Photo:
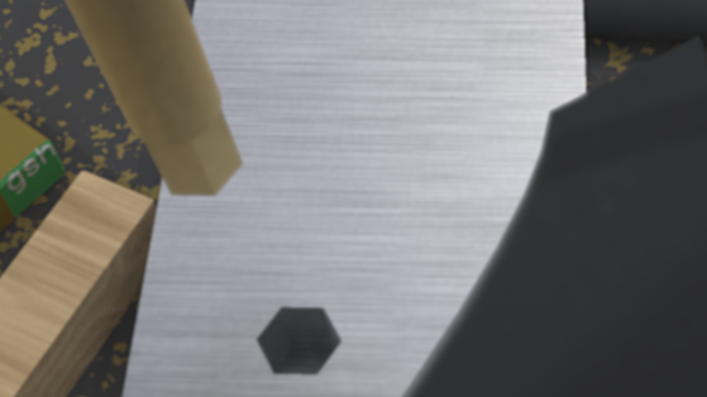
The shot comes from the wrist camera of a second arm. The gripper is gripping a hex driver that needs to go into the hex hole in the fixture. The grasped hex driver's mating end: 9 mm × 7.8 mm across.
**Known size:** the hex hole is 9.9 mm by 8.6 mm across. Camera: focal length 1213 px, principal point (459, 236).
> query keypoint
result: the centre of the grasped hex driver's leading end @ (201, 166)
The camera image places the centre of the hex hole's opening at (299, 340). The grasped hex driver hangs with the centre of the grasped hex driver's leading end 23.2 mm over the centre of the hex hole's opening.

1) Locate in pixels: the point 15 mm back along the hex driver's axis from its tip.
(159, 74)

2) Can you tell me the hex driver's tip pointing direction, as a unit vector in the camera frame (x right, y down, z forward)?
[0.07, 0.51, 0.86]

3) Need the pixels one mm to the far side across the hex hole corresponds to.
7.7

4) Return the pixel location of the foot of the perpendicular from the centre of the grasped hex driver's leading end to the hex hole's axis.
(271, 236)

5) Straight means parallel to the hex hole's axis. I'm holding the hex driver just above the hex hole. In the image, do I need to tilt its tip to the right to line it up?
No

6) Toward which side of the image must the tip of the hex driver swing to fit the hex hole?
Left

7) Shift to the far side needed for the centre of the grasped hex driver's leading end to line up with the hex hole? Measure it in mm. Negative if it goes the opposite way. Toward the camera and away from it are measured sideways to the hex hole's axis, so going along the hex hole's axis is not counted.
-10.5

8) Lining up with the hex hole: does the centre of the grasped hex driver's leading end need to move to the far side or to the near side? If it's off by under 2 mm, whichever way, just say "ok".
near side
